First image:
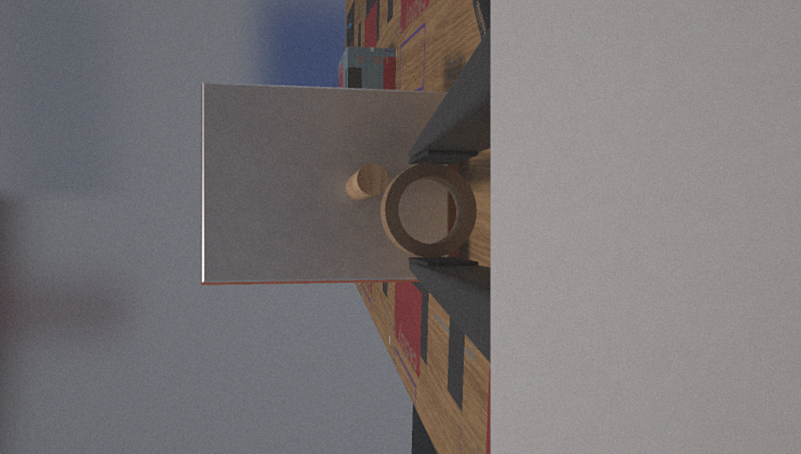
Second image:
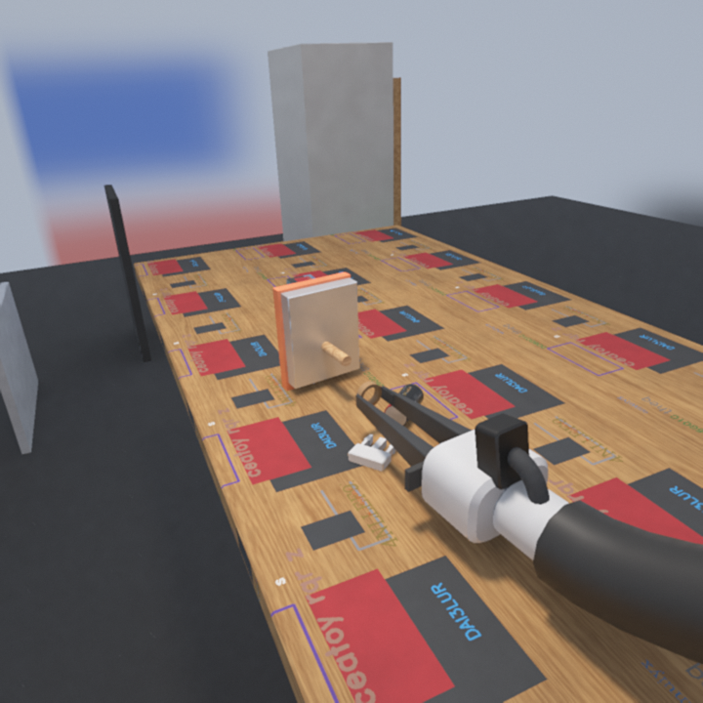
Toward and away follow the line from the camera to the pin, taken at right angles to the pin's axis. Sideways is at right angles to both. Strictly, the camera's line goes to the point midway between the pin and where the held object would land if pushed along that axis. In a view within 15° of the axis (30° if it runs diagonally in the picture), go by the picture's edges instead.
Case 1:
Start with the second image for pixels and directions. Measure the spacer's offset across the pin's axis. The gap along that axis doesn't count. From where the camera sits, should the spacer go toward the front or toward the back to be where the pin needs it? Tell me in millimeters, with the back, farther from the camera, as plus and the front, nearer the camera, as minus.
+4.6 mm
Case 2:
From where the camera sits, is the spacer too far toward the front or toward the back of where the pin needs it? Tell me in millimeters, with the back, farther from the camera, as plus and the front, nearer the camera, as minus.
-4.6 mm
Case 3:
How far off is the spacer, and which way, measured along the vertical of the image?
14.7 mm toward the bottom
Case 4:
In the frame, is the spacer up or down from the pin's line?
It's down from the line in the frame.
